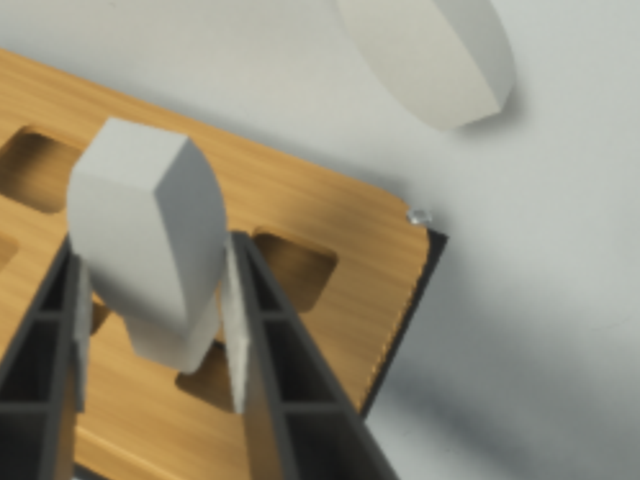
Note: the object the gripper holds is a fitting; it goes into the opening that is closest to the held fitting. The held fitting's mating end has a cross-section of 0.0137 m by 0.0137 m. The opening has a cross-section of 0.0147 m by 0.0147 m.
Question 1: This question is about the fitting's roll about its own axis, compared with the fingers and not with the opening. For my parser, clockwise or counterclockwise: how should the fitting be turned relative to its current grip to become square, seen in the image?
counterclockwise
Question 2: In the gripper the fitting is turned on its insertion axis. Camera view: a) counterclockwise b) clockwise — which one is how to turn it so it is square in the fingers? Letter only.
a
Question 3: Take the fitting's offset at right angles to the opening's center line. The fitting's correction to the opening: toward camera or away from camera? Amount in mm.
Away from camera, 1 mm.
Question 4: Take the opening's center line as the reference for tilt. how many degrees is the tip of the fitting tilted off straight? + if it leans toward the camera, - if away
-2°
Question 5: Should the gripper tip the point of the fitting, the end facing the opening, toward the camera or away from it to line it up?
Toward the camera
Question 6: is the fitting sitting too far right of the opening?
no
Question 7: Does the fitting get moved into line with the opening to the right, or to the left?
right
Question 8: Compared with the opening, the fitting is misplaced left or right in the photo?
Left
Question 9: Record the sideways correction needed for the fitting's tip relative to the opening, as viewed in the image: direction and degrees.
Left, 10°
